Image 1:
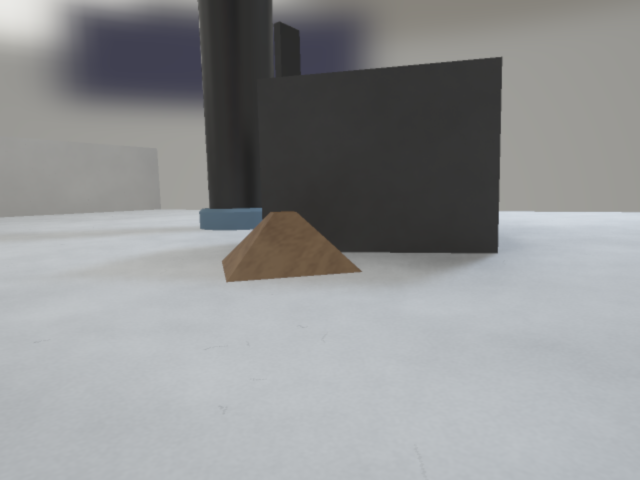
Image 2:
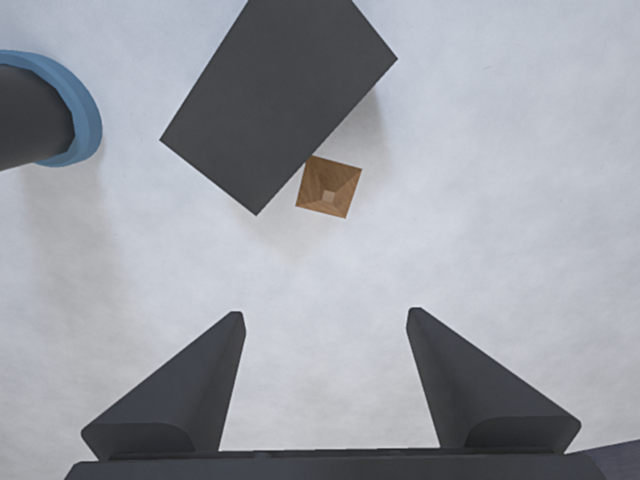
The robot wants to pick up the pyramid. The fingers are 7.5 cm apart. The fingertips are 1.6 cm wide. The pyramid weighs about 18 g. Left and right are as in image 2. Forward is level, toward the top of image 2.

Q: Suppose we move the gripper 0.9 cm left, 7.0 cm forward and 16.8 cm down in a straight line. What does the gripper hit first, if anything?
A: The box
